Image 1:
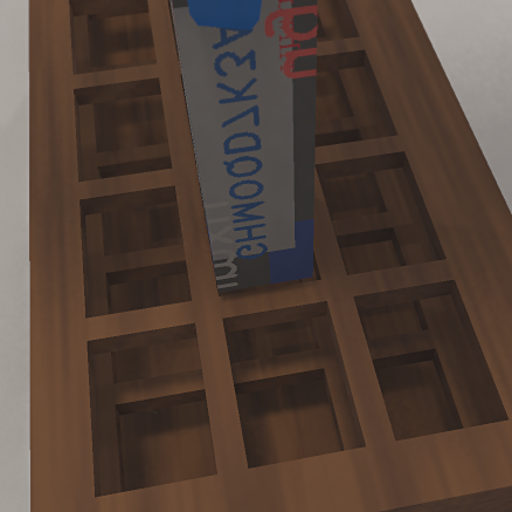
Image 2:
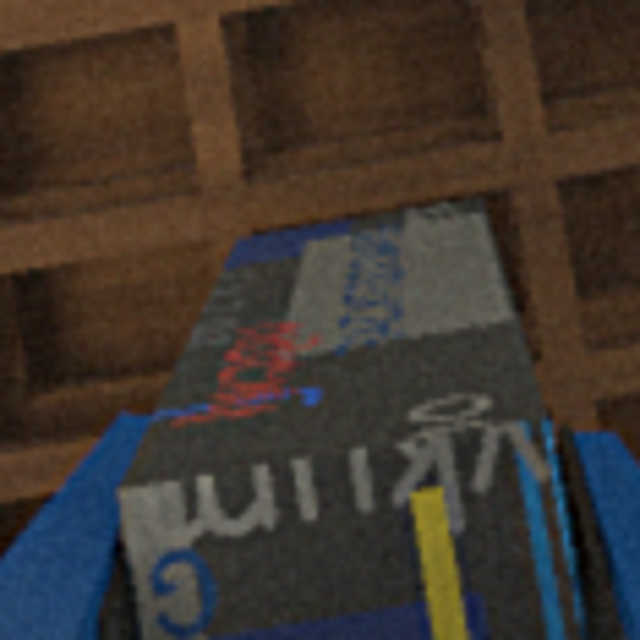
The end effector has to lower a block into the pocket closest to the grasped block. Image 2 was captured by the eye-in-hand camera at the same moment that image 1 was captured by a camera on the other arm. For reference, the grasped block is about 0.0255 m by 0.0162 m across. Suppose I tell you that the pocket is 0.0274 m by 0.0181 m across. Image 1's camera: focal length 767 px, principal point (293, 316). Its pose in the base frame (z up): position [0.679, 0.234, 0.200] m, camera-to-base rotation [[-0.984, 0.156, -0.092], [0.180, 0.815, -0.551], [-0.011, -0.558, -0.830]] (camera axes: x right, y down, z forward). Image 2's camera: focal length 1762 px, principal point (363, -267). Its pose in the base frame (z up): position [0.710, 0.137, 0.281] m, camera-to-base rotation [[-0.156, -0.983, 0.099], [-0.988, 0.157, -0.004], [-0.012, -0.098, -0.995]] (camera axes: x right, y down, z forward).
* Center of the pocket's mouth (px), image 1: (257, 228)
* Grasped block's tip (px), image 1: (253, 228)
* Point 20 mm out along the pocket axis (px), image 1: (250, 147)
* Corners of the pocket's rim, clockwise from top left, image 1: (198, 181), (291, 168), (321, 279), (218, 296)
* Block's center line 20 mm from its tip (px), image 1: (246, 145)
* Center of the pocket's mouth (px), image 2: (396, 296)
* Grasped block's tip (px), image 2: (373, 297)
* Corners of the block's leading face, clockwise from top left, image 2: (237, 238), (482, 196), (509, 356), (263, 398)
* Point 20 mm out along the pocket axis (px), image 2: (398, 343)
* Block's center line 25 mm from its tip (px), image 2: (369, 359)
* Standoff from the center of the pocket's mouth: 2.8 mm
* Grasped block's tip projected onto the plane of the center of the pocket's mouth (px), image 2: (373, 291)
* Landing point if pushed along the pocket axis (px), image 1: (254, 238)
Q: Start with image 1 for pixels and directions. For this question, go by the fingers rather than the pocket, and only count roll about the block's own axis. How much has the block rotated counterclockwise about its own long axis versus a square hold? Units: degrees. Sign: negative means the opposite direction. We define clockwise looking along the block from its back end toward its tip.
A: 11.7
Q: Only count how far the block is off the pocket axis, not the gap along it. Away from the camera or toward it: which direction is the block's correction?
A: Away from the camera.
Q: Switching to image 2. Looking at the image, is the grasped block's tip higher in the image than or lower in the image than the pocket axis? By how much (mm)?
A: 0.5 mm higher
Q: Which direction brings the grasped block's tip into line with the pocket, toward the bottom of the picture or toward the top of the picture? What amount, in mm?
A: 0.5 mm down
